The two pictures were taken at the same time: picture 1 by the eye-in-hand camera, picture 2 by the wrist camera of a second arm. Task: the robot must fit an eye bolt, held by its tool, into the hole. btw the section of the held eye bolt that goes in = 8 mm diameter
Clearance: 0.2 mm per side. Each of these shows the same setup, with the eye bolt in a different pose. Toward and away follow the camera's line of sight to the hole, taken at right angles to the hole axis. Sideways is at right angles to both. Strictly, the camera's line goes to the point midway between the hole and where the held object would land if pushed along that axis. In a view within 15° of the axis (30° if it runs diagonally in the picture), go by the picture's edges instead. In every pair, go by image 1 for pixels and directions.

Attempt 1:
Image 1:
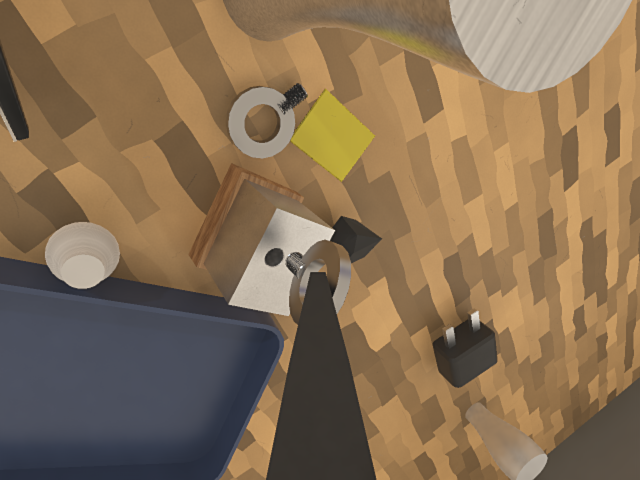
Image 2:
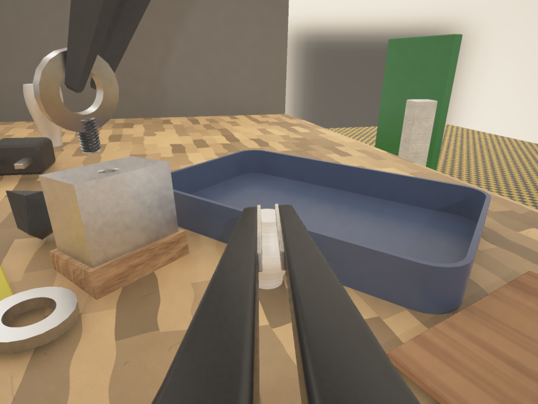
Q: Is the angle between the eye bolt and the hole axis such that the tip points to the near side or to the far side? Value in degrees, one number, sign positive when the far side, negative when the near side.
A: 12
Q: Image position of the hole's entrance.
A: (274, 257)
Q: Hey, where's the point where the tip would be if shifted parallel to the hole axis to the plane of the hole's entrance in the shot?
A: (284, 250)
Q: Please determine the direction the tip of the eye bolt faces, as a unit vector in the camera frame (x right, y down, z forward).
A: [-0.39, -0.30, 0.87]
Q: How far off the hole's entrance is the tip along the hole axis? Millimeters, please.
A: 9.2 mm

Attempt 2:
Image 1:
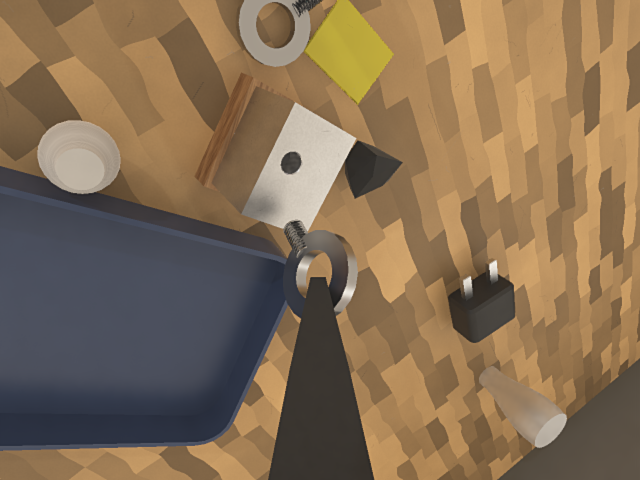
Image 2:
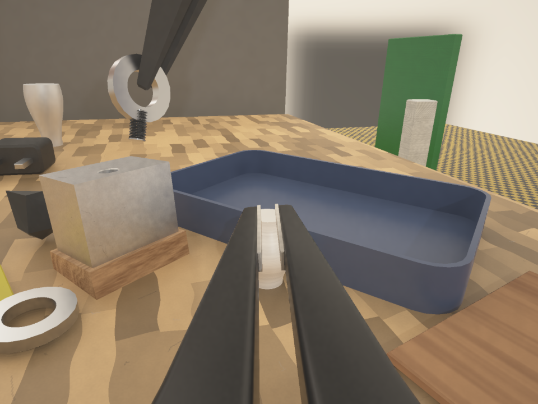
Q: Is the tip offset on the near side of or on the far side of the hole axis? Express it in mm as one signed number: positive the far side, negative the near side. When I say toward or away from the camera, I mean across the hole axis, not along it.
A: 11.1
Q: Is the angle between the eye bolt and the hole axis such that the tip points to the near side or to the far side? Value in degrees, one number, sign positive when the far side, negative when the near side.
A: -10
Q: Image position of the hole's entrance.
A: (291, 163)
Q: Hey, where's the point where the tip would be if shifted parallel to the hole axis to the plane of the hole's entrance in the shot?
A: (282, 217)
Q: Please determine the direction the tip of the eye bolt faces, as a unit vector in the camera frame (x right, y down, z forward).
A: [-0.39, -0.70, 0.59]
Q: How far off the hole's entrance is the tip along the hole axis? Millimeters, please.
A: 9.3 mm

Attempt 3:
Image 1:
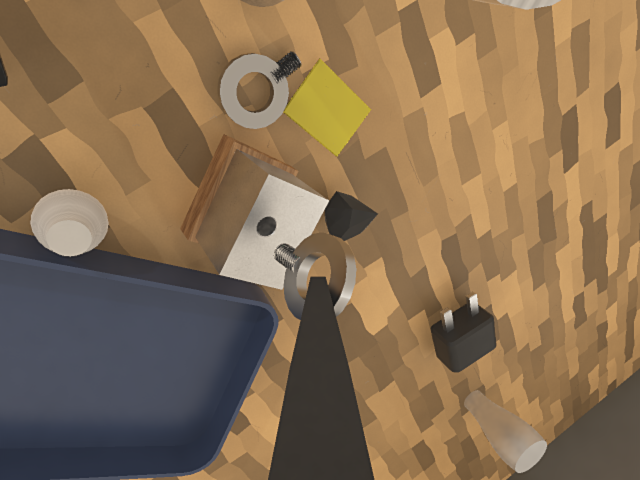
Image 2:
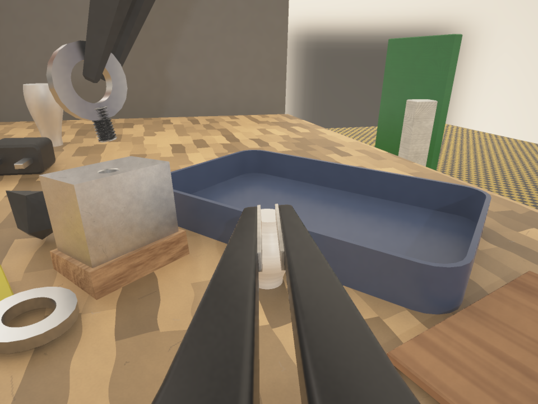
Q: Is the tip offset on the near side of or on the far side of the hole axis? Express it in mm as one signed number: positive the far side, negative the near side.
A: 4.9
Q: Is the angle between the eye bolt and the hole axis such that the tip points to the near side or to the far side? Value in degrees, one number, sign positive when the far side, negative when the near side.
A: 0
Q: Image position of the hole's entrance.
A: (267, 227)
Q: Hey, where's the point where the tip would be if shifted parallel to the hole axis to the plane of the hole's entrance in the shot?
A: (269, 238)
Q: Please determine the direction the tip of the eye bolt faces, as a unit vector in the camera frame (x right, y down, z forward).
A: [-0.57, -0.34, 0.75]
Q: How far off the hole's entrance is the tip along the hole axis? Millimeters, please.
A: 12.1 mm
